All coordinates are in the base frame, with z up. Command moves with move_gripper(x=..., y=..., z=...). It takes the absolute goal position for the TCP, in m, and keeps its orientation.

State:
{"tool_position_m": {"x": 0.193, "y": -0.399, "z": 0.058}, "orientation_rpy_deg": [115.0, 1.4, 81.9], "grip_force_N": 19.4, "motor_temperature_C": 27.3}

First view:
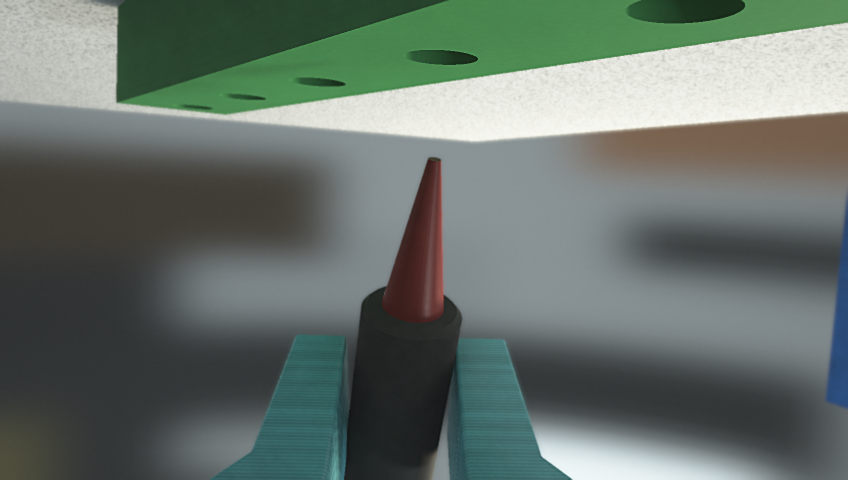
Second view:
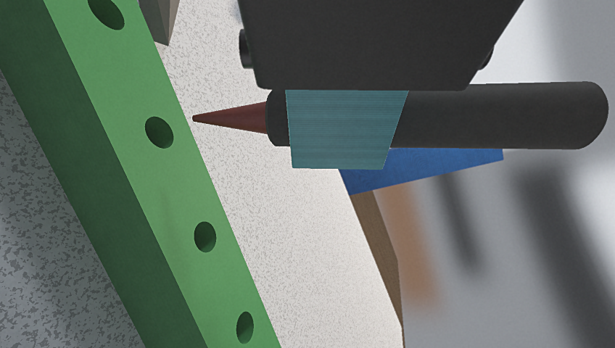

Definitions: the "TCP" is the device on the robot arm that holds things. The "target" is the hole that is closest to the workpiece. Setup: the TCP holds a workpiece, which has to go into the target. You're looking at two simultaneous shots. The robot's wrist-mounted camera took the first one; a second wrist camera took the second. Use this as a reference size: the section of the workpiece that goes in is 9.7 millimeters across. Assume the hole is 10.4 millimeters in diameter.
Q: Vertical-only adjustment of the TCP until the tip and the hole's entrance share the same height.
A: move_gripper(x=0.193, y=-0.399, z=0.044)
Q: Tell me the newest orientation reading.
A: [115.0, 1.4, 81.9]
